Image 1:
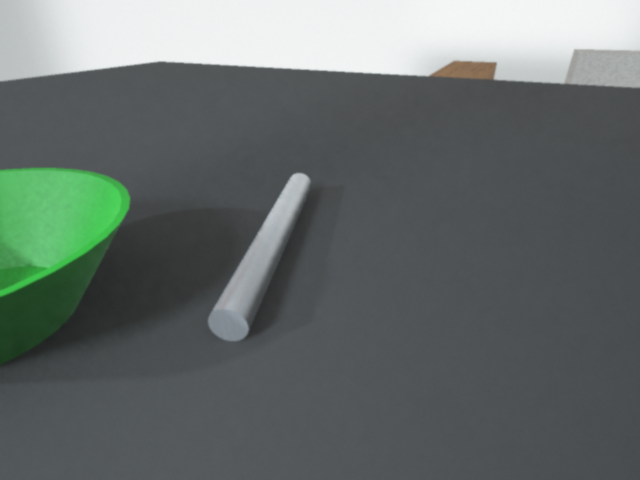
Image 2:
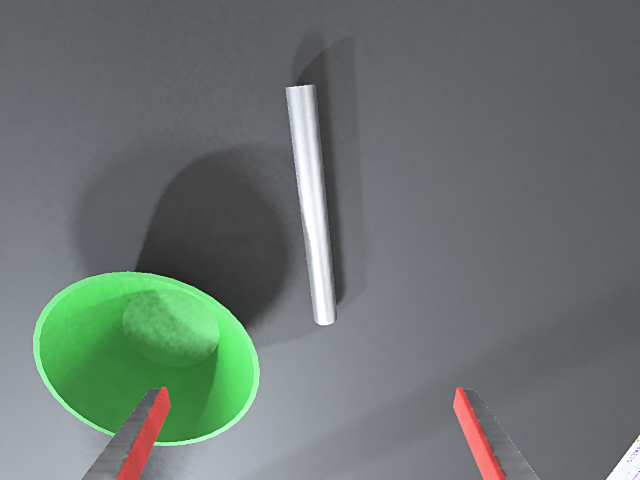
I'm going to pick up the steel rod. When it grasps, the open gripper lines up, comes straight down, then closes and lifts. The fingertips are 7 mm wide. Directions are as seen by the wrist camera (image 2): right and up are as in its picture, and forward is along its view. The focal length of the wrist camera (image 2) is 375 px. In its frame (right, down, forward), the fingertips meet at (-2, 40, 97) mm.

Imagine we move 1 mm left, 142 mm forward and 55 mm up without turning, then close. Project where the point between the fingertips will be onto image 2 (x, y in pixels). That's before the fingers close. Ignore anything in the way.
(315, 216)

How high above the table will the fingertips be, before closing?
6 mm

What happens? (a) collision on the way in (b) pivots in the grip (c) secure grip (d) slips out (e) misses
c

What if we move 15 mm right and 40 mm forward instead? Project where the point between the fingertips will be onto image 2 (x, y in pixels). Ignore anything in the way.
(355, 351)

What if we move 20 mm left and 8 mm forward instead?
(240, 385)

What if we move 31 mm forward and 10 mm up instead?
(314, 328)

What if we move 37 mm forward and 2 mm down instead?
(314, 359)

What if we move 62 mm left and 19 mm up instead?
(73, 321)

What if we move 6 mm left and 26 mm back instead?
(279, 454)

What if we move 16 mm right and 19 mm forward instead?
(364, 369)
